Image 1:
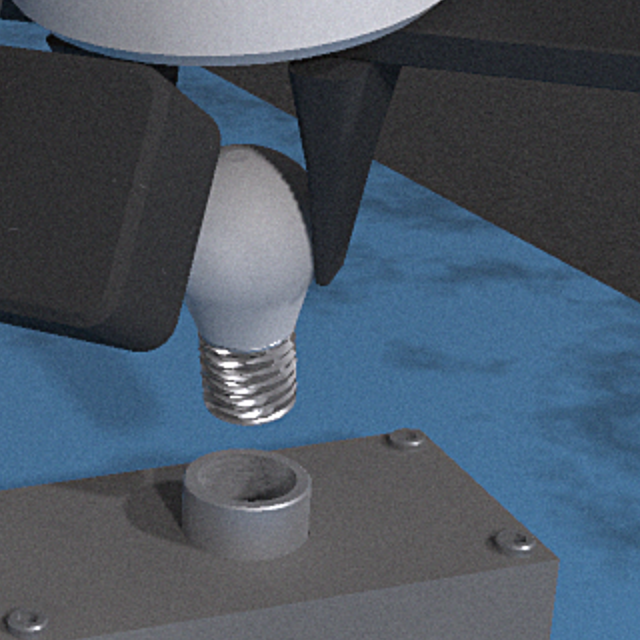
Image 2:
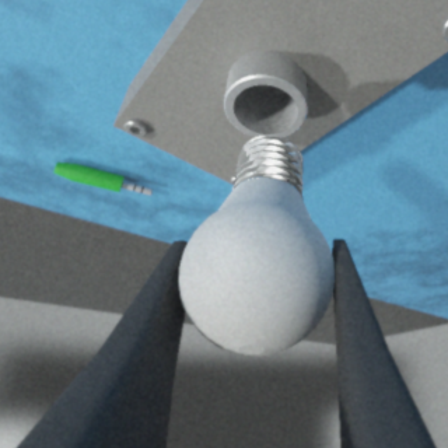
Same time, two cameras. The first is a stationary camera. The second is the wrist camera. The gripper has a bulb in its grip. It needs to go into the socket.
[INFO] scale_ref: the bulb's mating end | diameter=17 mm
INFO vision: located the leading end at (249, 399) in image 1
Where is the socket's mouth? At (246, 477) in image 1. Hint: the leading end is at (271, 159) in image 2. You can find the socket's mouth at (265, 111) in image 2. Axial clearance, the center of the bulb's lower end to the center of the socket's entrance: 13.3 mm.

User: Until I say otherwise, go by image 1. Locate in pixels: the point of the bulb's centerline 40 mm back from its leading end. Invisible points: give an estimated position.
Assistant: (240, 207)

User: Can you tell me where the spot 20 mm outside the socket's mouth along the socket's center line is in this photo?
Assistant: (251, 376)

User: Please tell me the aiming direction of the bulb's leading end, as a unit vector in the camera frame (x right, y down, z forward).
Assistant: [0.14, 0.81, 0.57]

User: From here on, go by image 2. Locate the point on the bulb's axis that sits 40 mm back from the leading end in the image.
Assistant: (257, 295)

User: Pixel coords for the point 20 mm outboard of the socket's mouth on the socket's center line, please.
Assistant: (261, 169)

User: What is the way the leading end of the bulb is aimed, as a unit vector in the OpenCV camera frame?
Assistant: [-0.01, -0.73, 0.69]

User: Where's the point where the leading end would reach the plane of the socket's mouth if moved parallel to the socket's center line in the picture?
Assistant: (273, 123)

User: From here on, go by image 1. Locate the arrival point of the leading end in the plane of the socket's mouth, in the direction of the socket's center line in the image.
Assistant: (247, 464)

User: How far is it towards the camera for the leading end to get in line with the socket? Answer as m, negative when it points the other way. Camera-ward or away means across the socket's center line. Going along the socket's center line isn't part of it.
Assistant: 0.0048

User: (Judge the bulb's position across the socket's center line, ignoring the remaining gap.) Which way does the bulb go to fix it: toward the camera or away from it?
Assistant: Toward the camera, 4.8 mm.

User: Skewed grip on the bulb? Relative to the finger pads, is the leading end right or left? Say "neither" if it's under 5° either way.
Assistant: neither

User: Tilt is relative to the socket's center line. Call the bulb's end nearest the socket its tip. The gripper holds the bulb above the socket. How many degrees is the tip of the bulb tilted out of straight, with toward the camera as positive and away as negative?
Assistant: -11°

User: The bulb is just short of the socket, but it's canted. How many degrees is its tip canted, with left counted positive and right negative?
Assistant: -4°

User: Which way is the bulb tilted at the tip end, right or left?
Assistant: Right
